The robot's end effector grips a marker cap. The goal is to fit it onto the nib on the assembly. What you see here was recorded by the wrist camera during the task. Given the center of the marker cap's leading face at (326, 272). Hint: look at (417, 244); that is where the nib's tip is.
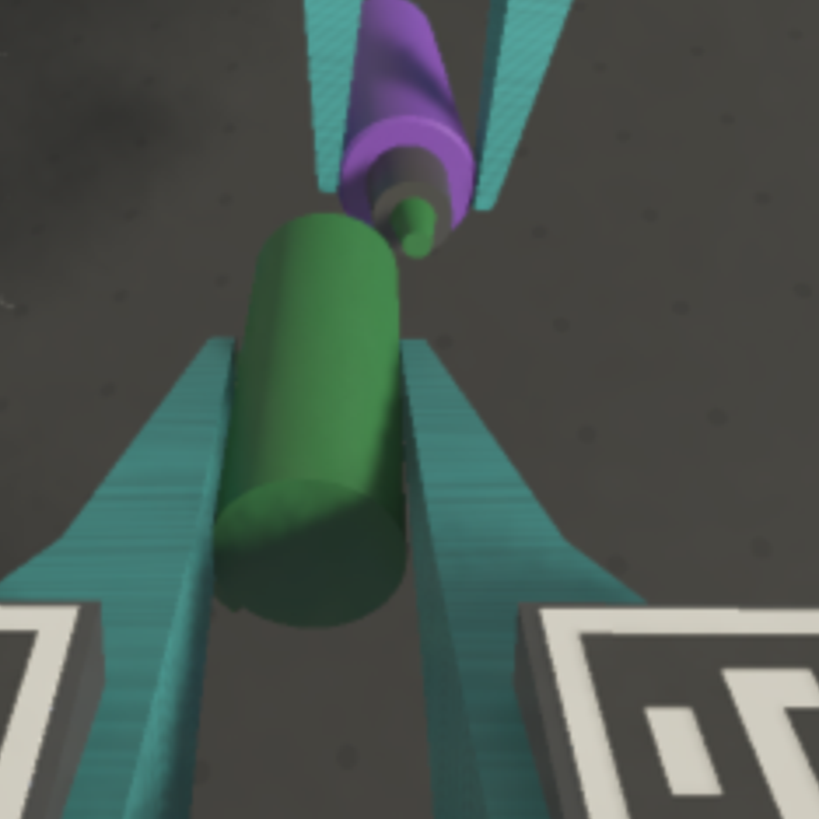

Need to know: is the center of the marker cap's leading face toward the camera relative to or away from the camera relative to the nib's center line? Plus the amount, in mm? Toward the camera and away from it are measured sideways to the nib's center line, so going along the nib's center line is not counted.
Toward, 1.8 mm
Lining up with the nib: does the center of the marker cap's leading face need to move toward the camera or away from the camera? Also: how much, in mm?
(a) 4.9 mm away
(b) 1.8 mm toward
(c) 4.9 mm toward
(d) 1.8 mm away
d
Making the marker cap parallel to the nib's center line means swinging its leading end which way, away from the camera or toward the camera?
Away
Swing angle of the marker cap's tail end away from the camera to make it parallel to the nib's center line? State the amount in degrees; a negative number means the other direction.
-6
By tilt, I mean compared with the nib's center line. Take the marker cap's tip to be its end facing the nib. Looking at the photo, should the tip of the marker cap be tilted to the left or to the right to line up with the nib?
To the left.
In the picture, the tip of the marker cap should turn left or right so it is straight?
left
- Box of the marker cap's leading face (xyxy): [256, 211, 396, 331]
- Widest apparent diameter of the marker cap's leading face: 141 px
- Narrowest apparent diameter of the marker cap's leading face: 118 px
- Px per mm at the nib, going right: 9.0
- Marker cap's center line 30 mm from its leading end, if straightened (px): (326, 461)
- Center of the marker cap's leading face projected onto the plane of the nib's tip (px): (326, 237)
